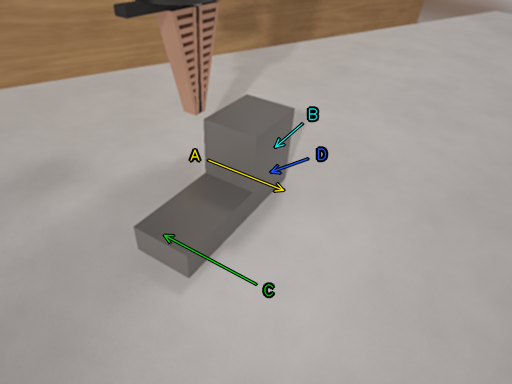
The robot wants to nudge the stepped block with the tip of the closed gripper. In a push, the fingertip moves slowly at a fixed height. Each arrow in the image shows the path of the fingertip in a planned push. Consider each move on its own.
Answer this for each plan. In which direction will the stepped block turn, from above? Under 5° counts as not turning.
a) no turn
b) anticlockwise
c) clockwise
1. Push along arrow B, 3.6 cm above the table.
c
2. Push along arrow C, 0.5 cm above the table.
c
